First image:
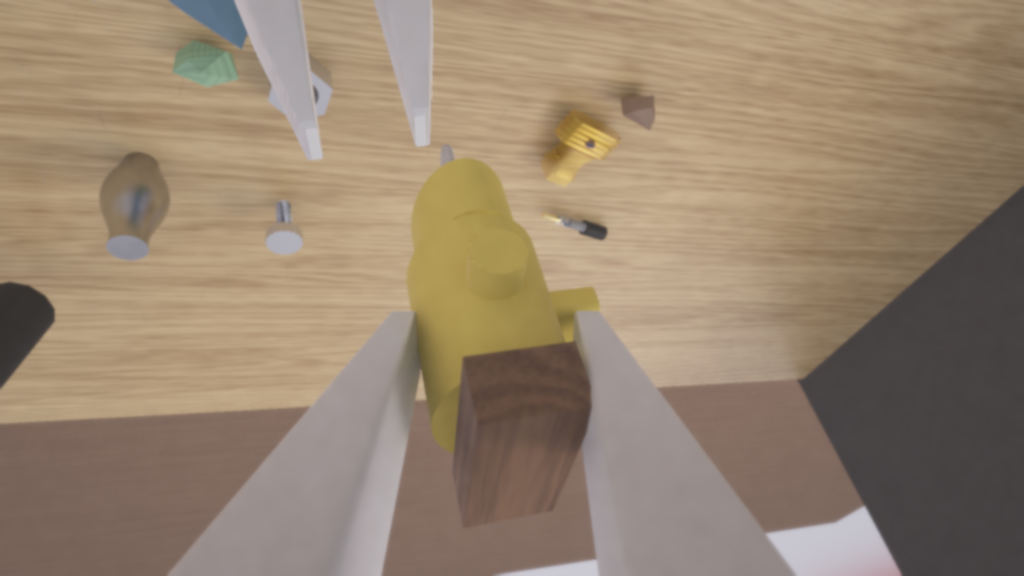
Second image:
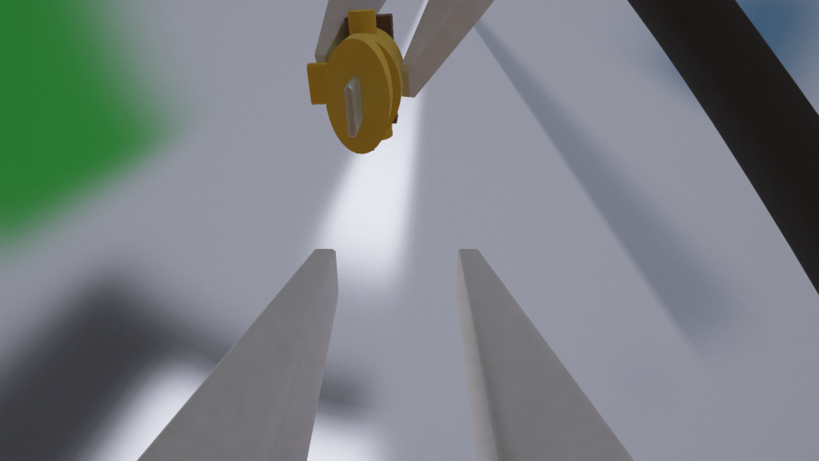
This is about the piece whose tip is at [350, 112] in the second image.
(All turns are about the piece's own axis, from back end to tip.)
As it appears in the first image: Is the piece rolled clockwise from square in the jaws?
yes
